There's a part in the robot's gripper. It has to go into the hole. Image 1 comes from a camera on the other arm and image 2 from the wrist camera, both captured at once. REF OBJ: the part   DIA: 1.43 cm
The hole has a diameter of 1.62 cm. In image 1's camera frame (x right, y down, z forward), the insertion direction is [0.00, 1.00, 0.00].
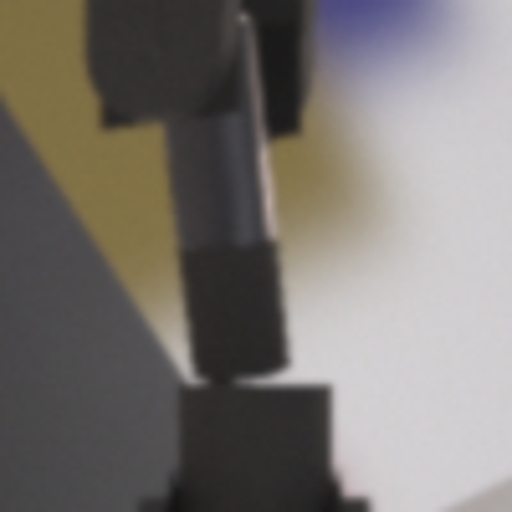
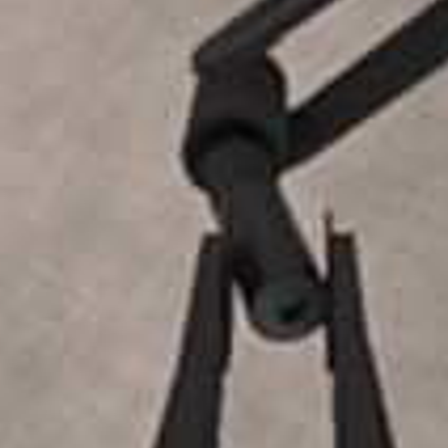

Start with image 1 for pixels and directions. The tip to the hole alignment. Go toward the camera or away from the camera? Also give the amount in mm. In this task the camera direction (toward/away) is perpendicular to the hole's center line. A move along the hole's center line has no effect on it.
1 mm toward

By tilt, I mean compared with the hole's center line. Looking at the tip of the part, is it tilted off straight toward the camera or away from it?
Away

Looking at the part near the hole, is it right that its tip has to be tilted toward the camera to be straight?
Yes

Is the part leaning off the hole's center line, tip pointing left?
No

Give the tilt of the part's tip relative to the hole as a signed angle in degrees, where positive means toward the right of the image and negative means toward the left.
+6.4°
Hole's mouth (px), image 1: (255, 384)
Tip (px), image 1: (242, 372)
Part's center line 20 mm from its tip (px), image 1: (226, 234)
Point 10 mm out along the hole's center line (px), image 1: (255, 314)
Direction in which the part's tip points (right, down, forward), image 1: [0.11, 0.97, 0.21]
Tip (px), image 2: (234, 170)
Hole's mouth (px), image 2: (233, 157)
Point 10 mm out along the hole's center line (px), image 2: (230, 180)
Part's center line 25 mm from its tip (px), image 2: (259, 231)
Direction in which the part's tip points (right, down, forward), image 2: [-0.22, -0.42, 0.88]
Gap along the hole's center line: 2 mm
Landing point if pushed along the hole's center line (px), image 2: (234, 166)
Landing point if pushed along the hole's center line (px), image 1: (242, 384)
